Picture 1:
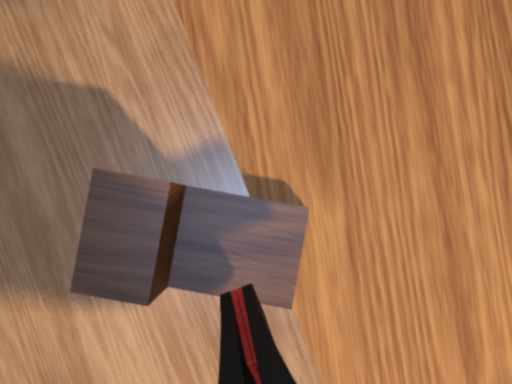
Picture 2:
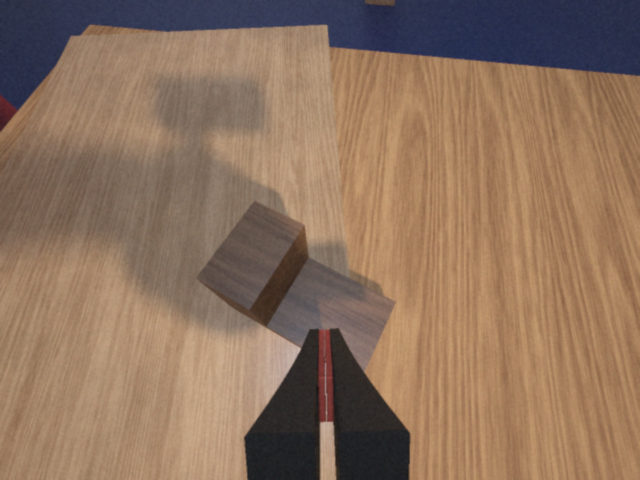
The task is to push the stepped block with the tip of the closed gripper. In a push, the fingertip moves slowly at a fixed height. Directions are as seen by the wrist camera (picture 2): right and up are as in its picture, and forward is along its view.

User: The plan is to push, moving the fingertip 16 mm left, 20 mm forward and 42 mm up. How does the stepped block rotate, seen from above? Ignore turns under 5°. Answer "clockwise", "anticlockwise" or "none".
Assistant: anticlockwise
